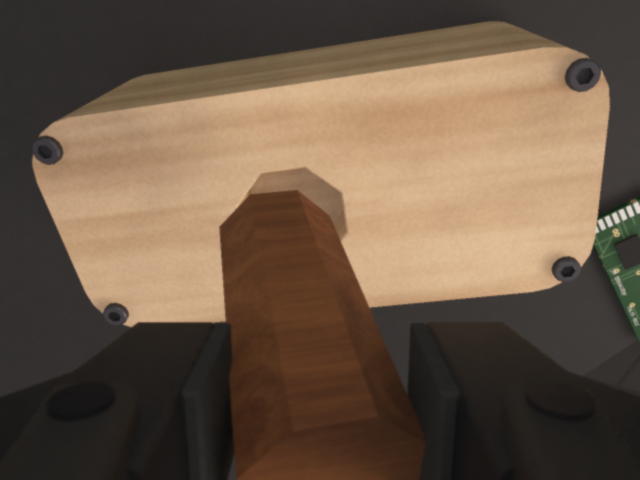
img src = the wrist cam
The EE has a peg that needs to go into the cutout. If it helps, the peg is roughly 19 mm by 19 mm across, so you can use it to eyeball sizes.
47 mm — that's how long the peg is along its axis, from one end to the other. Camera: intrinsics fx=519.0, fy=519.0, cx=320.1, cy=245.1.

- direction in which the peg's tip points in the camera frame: [-0.20, -0.53, 0.82]
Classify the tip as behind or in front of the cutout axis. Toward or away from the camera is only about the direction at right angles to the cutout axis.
in front
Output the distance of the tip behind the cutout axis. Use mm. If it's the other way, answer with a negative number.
-4.1
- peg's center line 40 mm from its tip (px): [321, 428]
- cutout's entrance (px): [292, 219]
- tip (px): [276, 240]
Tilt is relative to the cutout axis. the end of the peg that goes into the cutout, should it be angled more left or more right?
right
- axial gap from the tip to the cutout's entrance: 17.6 mm
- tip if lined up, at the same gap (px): [283, 262]
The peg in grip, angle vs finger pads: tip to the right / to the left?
left
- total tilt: 15 degrees
